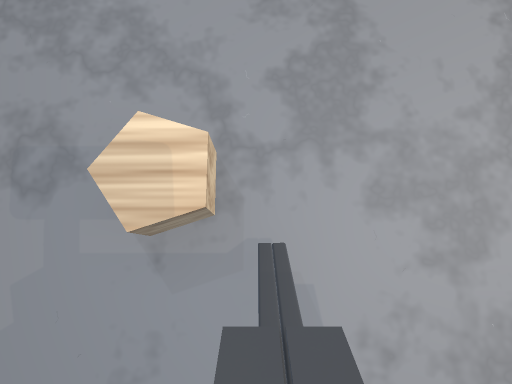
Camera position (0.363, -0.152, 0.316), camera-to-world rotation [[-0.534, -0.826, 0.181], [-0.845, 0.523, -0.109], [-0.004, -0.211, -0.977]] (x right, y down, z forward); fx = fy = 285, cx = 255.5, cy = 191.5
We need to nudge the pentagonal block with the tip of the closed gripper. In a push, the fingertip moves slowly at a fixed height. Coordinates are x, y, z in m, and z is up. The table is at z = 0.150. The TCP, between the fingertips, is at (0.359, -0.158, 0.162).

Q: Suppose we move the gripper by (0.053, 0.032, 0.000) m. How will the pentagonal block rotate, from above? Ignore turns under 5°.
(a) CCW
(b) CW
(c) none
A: b

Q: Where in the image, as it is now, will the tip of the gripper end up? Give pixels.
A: (169, 201)

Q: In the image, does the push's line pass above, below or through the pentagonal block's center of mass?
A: Below it
